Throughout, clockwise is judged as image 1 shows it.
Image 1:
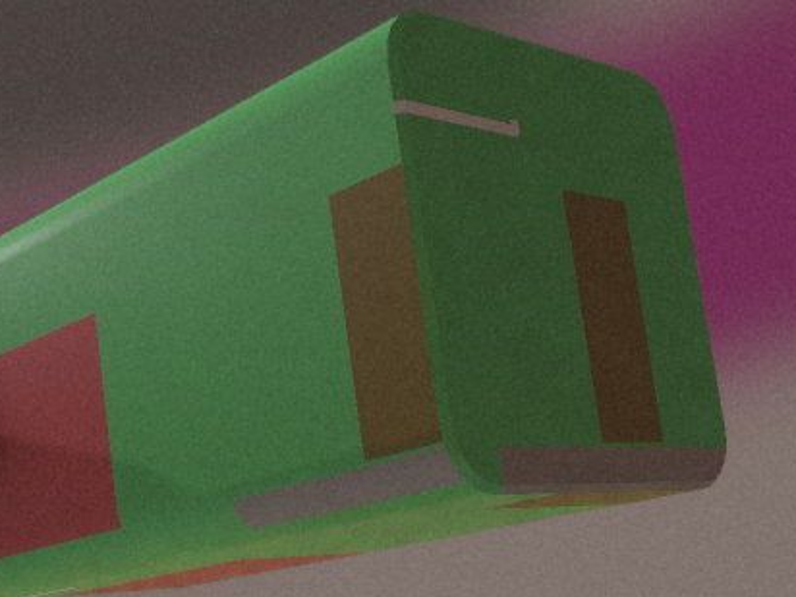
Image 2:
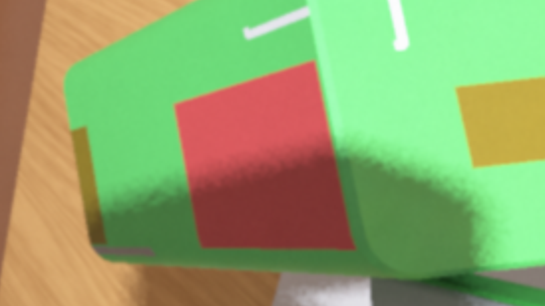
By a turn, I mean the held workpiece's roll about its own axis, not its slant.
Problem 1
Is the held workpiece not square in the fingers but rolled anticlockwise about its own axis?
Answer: no
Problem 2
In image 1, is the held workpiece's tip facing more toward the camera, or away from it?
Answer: toward
